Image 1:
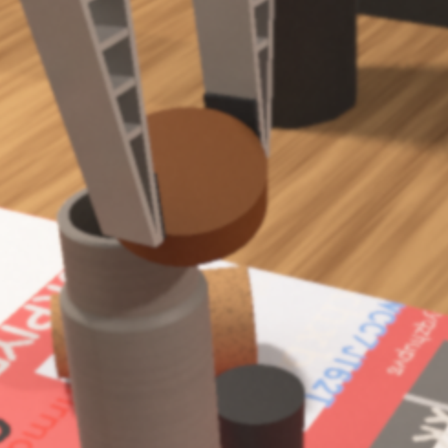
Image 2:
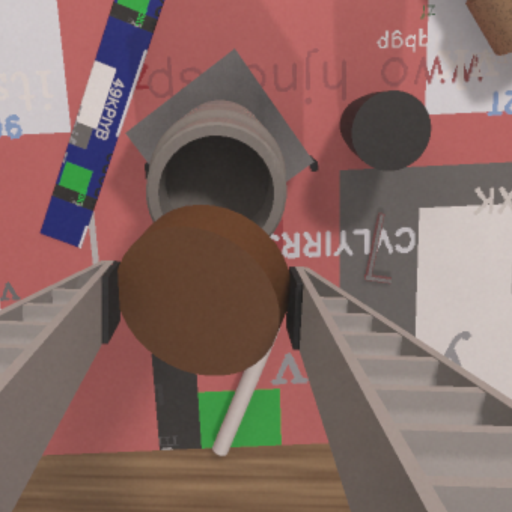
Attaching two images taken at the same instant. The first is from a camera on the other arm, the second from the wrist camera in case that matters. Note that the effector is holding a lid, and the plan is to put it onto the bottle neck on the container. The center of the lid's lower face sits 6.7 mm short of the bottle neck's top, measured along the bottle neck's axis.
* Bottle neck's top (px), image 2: (216, 194)
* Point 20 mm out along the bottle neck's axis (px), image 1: (116, 132)
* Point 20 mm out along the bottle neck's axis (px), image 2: (214, 211)
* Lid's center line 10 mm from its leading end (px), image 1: (183, 173)
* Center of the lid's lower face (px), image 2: (212, 278)
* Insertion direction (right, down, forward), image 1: [0.11, 0.85, 0.51]
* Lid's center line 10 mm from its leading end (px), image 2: (197, 301)
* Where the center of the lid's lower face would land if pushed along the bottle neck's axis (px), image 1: (187, 228)
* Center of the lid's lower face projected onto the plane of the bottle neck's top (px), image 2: (212, 270)
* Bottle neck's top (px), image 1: (124, 209)

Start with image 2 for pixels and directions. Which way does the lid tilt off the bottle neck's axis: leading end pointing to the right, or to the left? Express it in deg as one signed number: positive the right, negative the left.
17

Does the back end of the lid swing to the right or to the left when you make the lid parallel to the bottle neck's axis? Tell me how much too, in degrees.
17° right

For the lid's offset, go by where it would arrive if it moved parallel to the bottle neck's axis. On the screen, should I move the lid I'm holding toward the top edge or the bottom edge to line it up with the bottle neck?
top

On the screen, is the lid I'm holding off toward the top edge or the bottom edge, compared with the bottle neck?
bottom
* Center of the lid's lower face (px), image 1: (185, 202)

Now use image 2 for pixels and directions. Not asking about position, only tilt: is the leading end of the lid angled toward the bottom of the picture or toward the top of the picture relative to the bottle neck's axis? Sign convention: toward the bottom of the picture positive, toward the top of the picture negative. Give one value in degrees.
-12

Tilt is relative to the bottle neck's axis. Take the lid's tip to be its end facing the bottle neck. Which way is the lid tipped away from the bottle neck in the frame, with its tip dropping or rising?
rising
